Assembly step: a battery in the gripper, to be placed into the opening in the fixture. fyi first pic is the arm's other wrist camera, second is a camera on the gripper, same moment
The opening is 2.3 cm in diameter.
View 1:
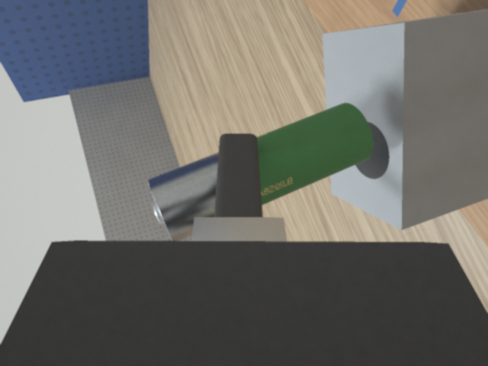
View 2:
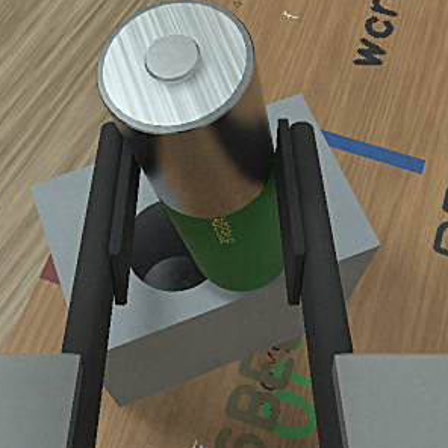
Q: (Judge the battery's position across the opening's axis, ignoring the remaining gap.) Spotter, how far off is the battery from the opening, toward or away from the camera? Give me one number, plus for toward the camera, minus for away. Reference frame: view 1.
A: +14.1 mm
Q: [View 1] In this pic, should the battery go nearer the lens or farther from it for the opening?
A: Farther
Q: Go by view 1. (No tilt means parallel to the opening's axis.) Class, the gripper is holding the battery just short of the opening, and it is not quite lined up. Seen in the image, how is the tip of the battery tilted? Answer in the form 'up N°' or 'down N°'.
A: up 7°
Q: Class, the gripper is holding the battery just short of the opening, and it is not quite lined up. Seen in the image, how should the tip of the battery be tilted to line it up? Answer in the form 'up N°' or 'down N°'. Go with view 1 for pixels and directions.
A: down 7°
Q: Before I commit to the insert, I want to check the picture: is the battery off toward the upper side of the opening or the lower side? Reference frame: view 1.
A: It's off toward the upper side in the picture.
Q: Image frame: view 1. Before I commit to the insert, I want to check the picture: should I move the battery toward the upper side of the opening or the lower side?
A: Move it toward the lower side in the picture.
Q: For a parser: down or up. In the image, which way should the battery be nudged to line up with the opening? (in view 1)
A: down
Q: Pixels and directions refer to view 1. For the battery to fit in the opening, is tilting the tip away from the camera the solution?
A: Yes
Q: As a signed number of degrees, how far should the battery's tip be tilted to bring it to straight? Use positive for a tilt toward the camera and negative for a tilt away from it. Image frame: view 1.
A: -6°
